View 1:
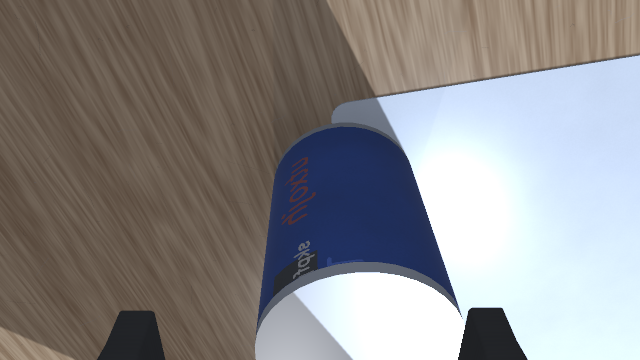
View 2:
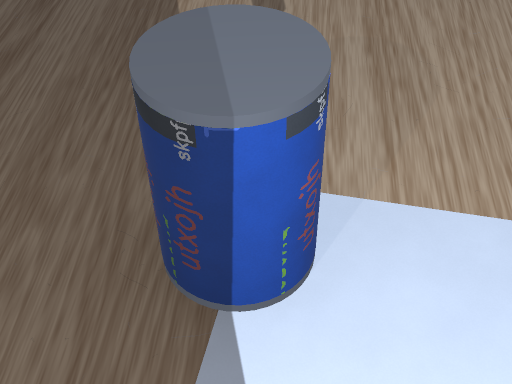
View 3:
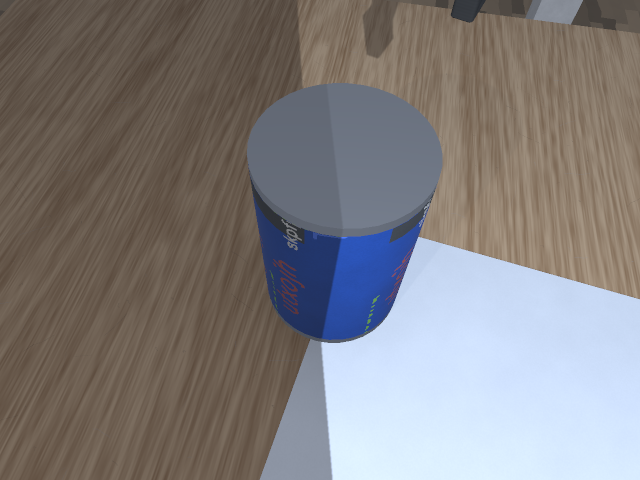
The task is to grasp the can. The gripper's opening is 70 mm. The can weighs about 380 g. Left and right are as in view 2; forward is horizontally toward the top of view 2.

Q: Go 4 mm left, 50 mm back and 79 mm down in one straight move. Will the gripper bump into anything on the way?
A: Yes
